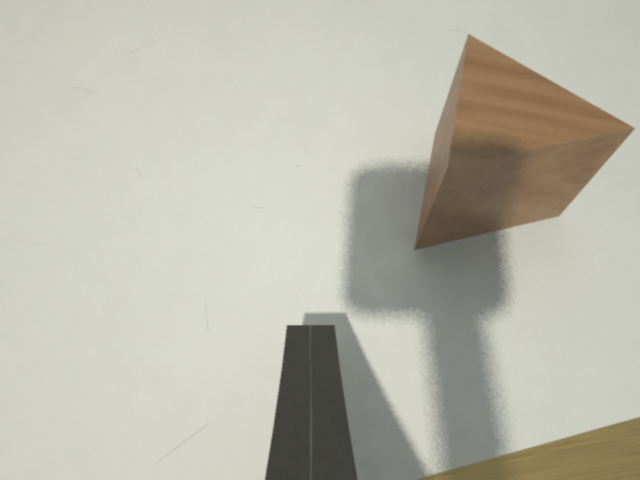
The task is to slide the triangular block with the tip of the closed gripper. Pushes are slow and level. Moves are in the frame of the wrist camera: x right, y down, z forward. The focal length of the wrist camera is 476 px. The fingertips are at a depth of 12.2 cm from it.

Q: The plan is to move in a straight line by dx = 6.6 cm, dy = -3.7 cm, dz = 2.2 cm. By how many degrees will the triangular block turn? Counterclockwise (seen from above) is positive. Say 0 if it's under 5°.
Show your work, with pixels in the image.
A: The push goes from (310, 349) to (530, 209).
In the image, it goes mostly right.
The center of mass is at (489, 157). Projected to the push's height, it's at (479, 176).
The push's line passes below the center of mass.
Pushing right, below the center of mass, turns it counterclockwise.
Answer: 9
